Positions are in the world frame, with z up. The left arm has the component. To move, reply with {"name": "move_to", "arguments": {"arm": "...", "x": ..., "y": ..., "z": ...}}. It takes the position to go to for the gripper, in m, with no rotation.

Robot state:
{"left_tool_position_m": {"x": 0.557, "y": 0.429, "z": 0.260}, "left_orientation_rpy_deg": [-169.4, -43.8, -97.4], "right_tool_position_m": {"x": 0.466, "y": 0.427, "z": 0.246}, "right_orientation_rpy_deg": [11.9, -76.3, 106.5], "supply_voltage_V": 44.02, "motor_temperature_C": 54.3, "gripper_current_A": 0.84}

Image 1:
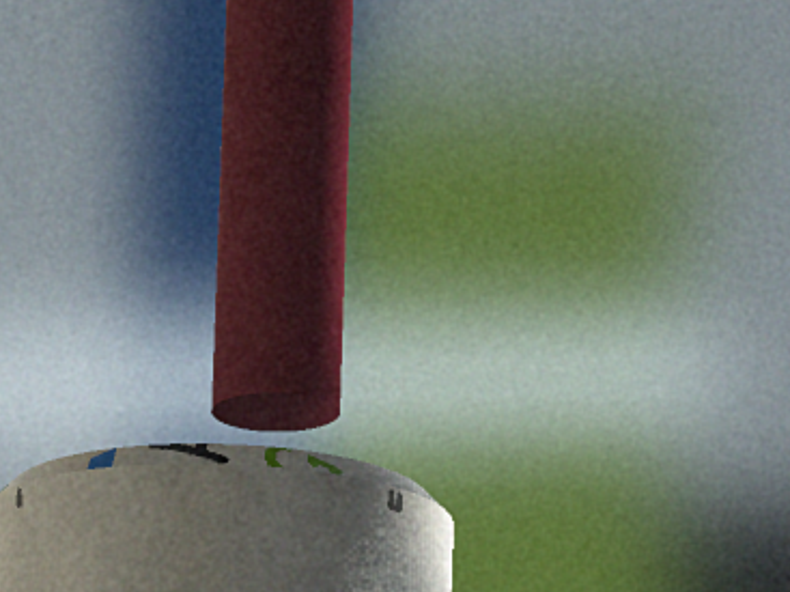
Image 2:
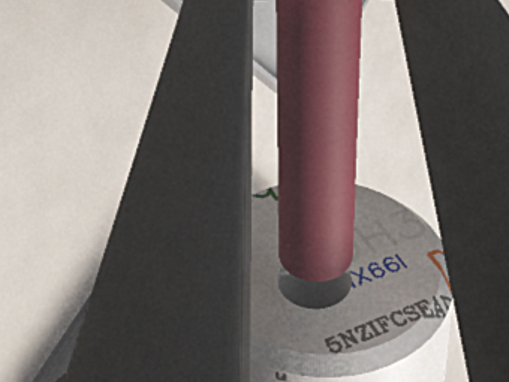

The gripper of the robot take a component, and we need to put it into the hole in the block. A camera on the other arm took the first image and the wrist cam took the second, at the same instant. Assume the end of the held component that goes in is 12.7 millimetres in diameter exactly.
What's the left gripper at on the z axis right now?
0.260 m
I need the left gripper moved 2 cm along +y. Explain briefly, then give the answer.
Now at {"x": 0.557, "y": 0.429, "z": 0.260}
Move by {"x": 0.000, "y": 0.020, "z": 0.000}
x: 0.557 + 0.000 = 0.557
y: 0.429 + 0.020 = 0.449
z: 0.260 + 0.000 = 0.260
=> {"name": "move_to", "arguments": {"arm": "left", "x": 0.557, "y": 0.449, "z": 0.260}}
